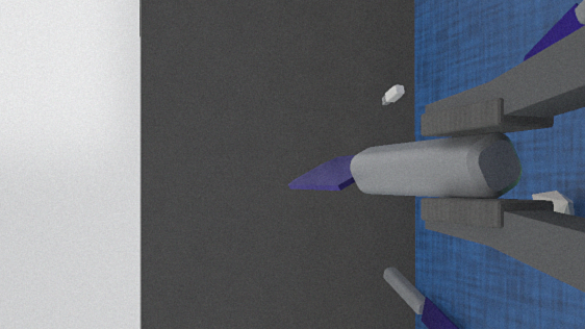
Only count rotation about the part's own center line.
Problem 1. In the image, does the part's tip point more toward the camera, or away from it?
Away

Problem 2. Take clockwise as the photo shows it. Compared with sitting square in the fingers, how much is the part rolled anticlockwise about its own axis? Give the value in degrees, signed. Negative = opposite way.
28.5

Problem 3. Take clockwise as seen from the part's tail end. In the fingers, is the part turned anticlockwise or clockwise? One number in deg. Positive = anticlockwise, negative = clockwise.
28.5

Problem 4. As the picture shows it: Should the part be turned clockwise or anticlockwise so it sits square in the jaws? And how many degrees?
28.5° clockwise
